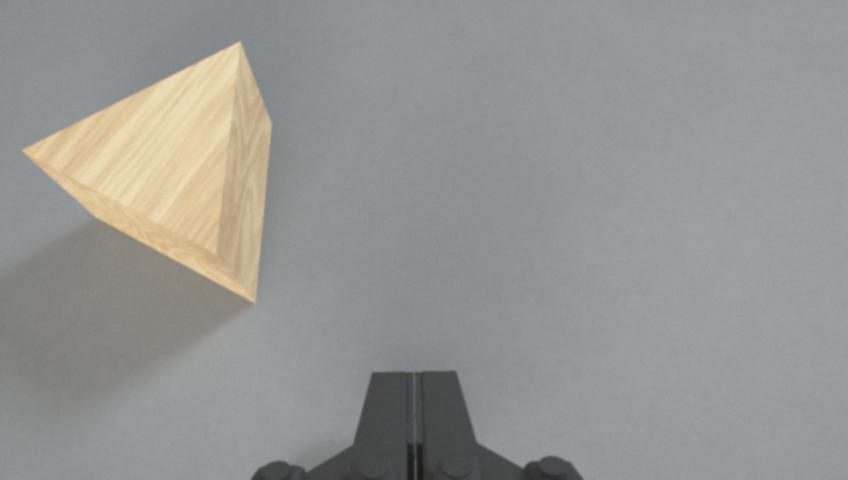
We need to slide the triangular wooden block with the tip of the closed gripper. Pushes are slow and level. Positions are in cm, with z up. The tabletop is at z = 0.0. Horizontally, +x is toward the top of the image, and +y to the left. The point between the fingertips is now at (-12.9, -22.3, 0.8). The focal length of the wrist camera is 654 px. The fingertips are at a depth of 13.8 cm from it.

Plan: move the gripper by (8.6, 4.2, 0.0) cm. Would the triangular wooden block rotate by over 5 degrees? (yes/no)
yes
